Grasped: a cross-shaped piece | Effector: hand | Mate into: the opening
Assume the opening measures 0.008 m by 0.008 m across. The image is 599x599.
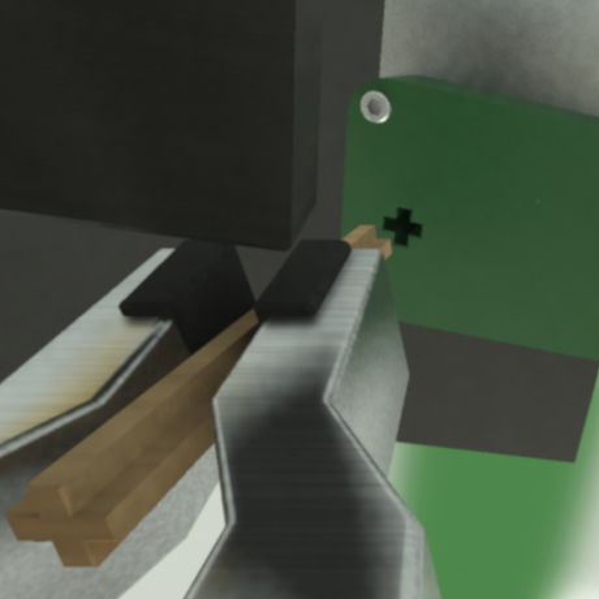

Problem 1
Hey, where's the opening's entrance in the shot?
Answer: (401, 227)
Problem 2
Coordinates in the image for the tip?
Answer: (370, 245)
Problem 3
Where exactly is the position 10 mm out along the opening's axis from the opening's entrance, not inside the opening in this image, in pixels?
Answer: (389, 239)
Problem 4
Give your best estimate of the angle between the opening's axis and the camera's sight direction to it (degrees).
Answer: 20 degrees
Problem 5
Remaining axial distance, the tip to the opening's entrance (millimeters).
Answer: 17 mm
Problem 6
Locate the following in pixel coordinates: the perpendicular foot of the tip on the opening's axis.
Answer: (379, 248)
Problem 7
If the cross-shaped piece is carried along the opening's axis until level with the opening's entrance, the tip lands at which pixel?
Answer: (393, 224)
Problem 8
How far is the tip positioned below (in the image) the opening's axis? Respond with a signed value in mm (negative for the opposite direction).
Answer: -1
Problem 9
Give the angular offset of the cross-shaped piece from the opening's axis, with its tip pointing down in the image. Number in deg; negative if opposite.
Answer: 0
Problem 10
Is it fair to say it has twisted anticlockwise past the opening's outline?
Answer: Yes
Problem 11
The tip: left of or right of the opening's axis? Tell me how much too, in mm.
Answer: Left, 2 mm
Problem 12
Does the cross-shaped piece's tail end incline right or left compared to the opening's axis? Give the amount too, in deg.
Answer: 0 degrees
